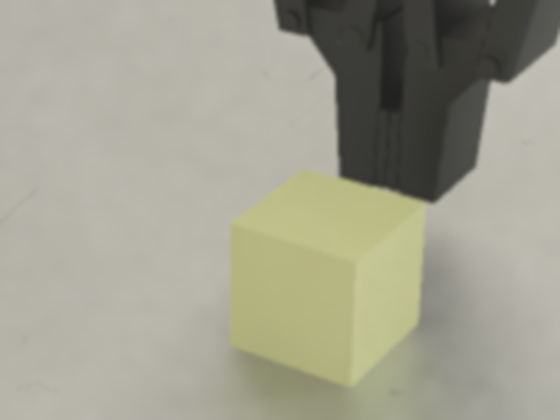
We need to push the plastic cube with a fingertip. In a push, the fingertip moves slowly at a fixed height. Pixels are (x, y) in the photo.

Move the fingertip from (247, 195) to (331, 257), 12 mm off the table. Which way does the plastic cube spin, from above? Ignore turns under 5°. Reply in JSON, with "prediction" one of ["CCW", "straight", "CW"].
{"prediction": "CW"}

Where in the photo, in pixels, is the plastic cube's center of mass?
(326, 275)

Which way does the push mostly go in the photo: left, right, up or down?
right
